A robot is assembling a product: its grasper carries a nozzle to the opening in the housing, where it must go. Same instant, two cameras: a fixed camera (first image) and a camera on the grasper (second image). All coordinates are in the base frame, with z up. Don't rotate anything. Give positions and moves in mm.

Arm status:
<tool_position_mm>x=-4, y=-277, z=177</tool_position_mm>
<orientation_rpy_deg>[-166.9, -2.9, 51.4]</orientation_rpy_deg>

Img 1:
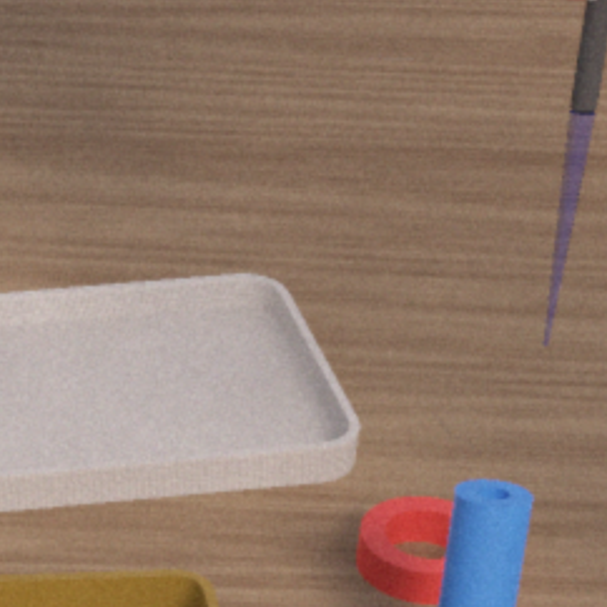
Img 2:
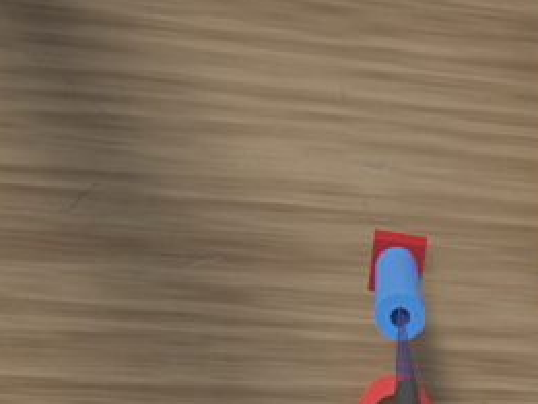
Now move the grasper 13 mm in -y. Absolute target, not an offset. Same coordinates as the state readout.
x=-4, y=-290, z=177
